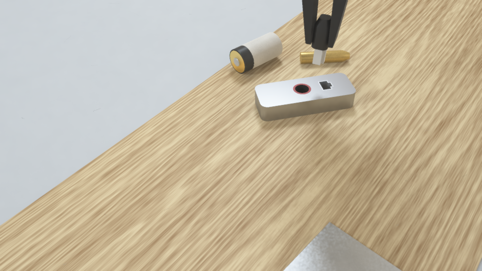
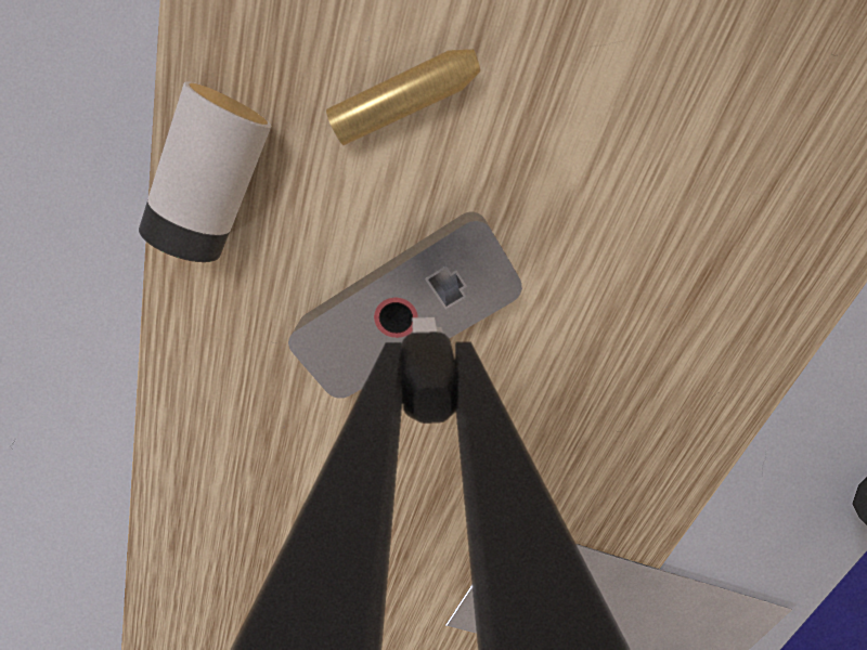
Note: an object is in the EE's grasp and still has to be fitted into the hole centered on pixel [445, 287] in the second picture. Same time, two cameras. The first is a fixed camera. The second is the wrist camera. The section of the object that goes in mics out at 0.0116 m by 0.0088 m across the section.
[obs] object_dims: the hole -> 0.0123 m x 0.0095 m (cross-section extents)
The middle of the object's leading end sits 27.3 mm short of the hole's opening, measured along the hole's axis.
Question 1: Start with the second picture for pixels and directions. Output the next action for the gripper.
Swing the object's back end 3° to the left, pivoting on its tip. Turn it 33° anticlockwise, as seen from its back end. Shift the object 8.1 mm to the right and 5.1 mm nearer to the camera. Then slide it straight in.
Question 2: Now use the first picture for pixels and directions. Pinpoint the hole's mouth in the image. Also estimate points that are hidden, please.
(325, 85)
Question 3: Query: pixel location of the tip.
(317, 61)
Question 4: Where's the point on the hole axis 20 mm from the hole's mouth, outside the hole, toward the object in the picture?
(327, 66)
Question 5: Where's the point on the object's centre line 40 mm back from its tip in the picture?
(325, 17)
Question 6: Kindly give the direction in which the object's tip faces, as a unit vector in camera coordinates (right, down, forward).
[-0.02, 0.74, 0.67]
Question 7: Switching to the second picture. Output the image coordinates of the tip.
(423, 334)
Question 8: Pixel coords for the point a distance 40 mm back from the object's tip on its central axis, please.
(432, 404)
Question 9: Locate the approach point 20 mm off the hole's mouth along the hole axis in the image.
(448, 309)
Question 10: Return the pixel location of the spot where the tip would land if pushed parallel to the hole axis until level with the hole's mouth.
(424, 302)
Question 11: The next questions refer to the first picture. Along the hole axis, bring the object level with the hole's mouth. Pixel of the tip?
(315, 87)
